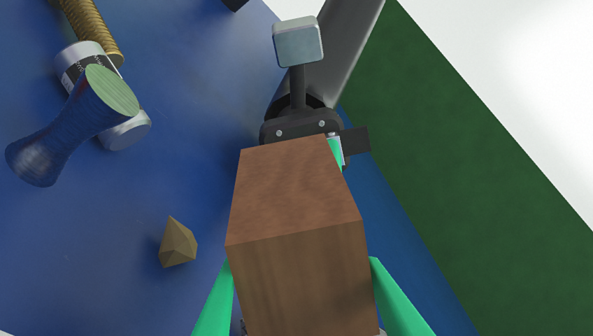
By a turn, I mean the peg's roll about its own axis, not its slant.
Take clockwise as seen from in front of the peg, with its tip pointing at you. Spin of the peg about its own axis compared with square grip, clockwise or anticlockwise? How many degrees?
Clockwise, 12 degrees

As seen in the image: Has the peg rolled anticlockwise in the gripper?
Yes

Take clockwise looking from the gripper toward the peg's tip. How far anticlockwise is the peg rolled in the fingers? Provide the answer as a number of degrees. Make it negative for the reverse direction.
12

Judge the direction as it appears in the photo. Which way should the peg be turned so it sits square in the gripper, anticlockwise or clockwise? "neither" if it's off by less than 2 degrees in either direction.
Clockwise
